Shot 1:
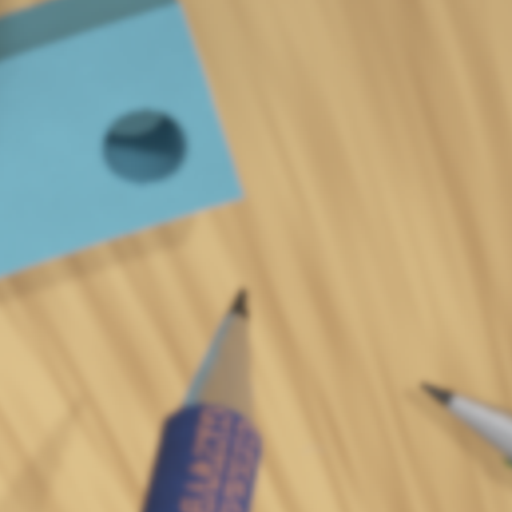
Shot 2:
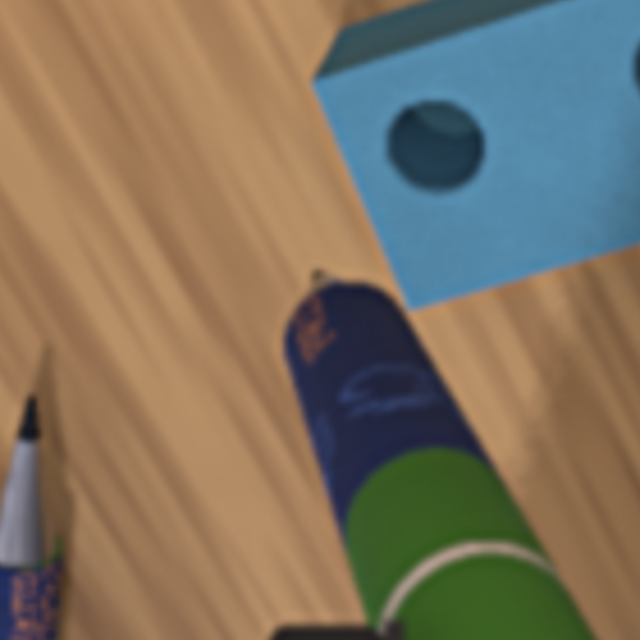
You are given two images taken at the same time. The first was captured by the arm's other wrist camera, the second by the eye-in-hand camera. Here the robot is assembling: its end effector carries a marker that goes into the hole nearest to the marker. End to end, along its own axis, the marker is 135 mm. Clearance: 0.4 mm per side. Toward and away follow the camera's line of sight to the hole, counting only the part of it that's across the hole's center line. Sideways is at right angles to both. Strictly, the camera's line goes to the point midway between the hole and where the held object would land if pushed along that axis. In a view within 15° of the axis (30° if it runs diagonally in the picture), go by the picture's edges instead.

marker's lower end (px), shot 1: (243, 290)
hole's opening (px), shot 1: (144, 148)
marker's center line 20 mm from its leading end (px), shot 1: (221, 390)
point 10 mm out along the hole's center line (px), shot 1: (152, 173)
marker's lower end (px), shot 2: (318, 275)
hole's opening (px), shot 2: (436, 147)
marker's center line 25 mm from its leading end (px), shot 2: (343, 332)
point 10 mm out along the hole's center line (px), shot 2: (426, 175)
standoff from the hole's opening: 4.5 cm
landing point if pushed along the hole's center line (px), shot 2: (377, 131)
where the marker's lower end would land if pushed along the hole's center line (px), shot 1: (193, 159)
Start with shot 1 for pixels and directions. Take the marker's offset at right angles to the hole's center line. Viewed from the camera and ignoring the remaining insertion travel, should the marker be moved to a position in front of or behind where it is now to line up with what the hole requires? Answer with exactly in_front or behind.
in_front
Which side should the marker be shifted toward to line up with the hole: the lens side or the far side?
the lens side
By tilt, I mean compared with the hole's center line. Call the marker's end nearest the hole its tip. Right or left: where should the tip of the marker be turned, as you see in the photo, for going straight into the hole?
left
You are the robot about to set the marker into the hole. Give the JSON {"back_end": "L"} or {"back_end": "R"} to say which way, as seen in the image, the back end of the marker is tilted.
{"back_end": "L"}
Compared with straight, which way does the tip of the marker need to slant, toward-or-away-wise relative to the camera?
Away from the camera
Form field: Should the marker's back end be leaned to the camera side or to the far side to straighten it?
The back end should be leaned 6° to the camera side.
